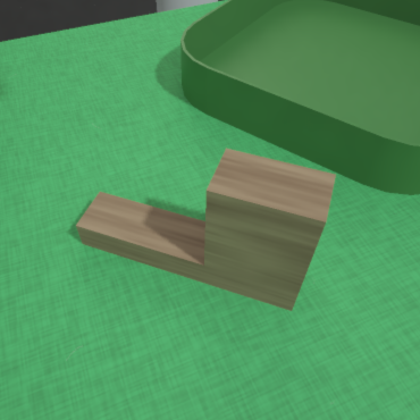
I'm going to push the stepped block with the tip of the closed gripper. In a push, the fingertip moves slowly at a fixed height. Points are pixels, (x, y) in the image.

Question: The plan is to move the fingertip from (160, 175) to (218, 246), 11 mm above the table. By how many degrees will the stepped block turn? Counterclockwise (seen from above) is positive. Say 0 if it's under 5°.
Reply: 17
